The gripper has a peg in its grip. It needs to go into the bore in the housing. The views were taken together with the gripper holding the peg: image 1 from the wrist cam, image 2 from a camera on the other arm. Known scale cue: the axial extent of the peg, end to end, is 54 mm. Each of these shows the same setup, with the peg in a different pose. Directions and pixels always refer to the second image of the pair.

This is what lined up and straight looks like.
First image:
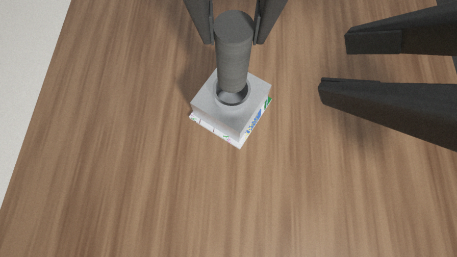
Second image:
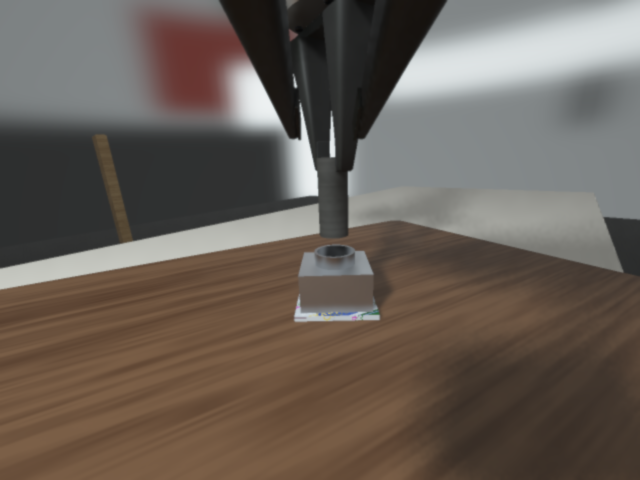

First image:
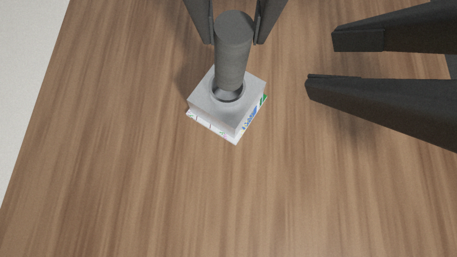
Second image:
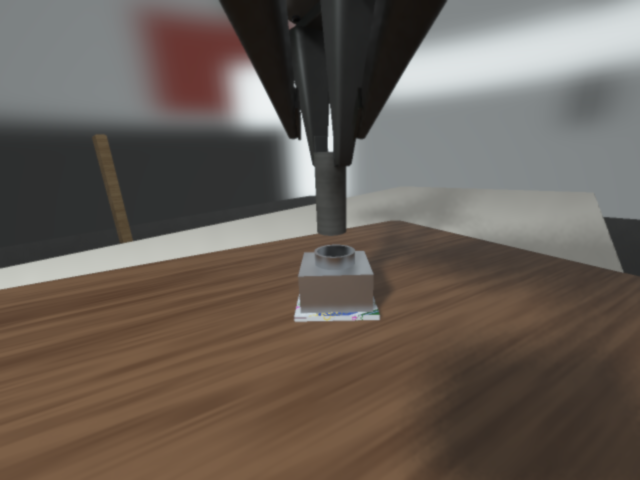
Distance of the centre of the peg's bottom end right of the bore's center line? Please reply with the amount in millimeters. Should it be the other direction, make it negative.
-1.6
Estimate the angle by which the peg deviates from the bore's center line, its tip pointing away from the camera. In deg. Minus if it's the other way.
3
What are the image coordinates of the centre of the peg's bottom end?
(331, 231)
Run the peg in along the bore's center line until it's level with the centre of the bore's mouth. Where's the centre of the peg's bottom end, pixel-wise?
(332, 251)

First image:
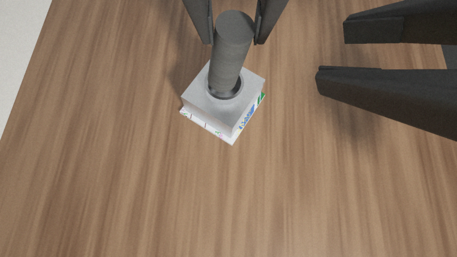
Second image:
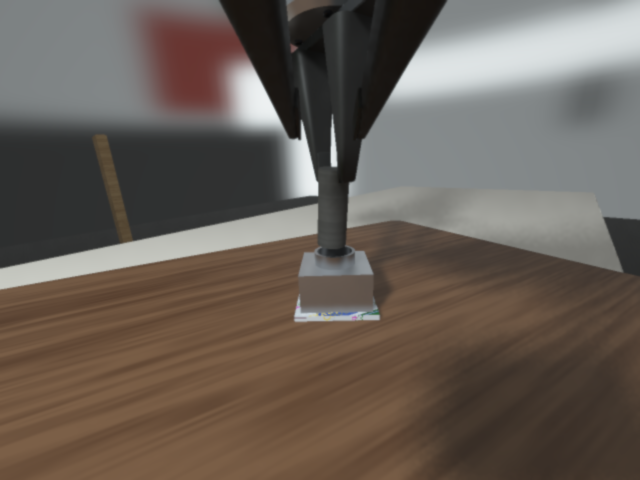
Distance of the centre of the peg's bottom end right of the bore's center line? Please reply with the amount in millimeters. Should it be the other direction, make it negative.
-1.9
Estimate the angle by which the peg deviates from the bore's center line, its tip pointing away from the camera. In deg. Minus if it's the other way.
6
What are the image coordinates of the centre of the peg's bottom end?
(331, 243)
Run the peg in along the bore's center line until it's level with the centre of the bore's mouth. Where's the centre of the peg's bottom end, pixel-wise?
(331, 250)
